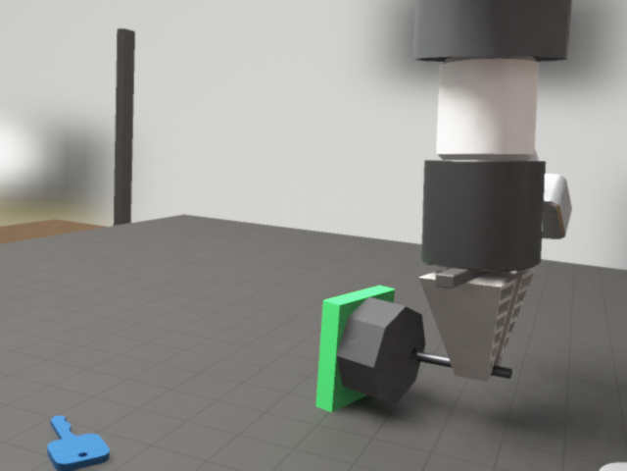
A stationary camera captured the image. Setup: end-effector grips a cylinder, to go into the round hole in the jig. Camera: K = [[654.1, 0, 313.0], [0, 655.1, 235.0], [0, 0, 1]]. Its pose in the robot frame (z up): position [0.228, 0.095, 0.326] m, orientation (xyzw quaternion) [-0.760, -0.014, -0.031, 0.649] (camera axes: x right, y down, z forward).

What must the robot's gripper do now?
Tilt the cylinder's back end 5.4° down in the image and 3.3° closer to the camera, pivoting on its tip. Move the cylinder 2.4 mm closer to the camera. Then guide it straight in.
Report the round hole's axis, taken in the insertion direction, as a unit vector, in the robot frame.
[-0.77, 0.63, 0.00]
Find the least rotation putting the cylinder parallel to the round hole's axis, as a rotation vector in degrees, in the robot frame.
[2, 3, -5]
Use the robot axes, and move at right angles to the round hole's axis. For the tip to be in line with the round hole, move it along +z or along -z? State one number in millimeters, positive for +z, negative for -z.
1.1
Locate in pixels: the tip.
[418, 356]
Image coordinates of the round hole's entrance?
[413, 354]
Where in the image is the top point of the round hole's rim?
[415, 348]
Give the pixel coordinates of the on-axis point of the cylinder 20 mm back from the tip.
[453, 363]
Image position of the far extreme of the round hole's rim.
[416, 355]
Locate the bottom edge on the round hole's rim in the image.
[411, 360]
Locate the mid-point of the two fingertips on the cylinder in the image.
[475, 374]
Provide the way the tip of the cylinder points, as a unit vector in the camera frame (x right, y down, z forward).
[-0.84, -0.07, 0.54]
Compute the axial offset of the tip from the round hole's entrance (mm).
2.2
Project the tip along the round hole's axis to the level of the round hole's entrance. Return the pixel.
[415, 355]
